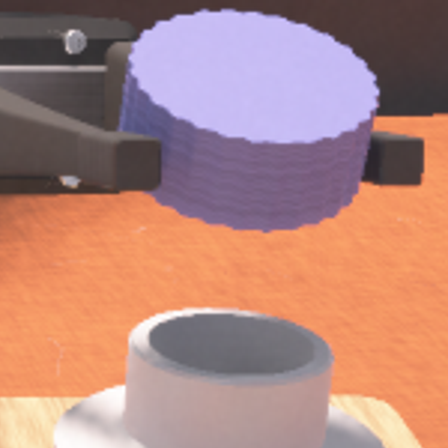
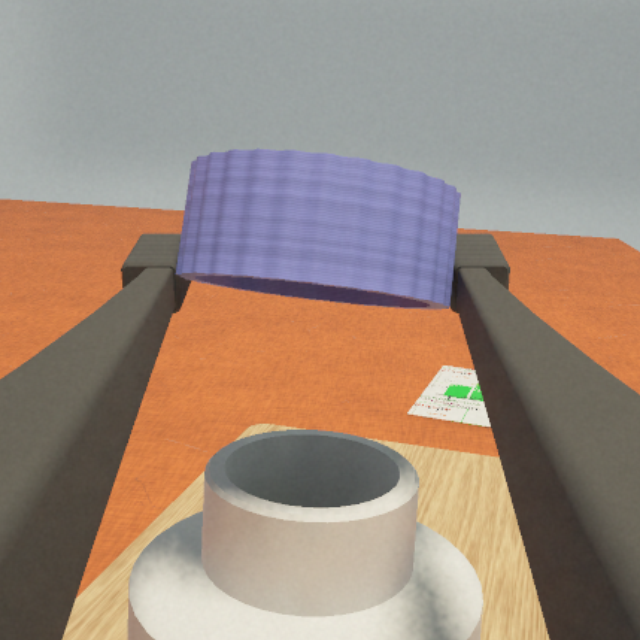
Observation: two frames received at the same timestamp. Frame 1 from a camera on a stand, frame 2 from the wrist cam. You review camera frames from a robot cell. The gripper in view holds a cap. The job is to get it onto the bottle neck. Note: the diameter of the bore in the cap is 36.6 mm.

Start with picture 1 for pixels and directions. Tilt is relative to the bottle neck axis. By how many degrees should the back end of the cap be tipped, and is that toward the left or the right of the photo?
4°, toward the left.
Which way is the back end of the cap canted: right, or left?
It's canted right.
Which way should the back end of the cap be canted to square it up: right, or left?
It should be canted left.
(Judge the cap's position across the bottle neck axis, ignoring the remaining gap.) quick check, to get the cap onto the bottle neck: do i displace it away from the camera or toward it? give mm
toward the camera, 6 mm
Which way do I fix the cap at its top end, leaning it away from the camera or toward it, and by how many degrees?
Away from the camera, 16°
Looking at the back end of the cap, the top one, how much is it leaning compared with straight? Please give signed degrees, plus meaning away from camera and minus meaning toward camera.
-16°
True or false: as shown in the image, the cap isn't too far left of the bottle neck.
False
